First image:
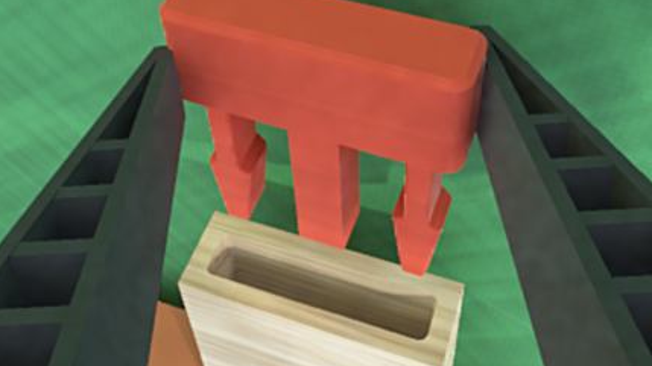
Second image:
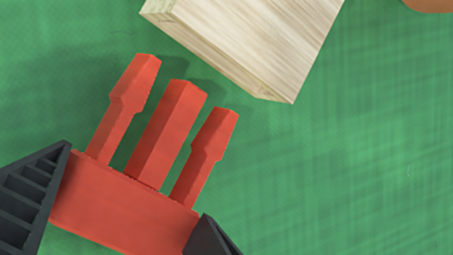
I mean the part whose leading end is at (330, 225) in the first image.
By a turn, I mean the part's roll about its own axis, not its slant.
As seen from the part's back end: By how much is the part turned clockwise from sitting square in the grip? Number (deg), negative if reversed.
24
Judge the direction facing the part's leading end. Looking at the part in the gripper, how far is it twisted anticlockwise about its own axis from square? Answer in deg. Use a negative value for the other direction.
24
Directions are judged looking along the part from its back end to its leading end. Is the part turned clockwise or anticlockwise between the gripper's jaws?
Clockwise
